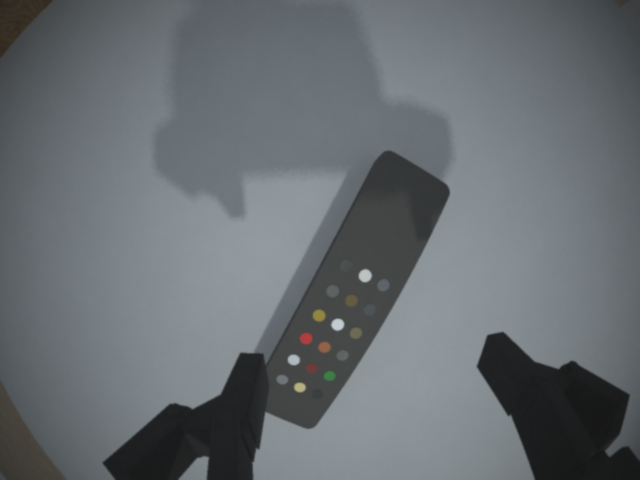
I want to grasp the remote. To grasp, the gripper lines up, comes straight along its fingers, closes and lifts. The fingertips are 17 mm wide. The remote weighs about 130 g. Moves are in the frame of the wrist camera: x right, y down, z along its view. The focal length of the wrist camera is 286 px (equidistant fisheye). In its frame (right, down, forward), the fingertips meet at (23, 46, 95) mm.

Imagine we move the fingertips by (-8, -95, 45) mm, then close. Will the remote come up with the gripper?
No

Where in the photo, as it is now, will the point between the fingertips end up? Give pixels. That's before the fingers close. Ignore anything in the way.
(349, 143)

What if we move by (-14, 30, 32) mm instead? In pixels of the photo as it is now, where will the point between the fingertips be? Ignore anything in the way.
(337, 392)

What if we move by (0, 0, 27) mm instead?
(370, 341)

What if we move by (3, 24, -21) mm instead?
(396, 450)
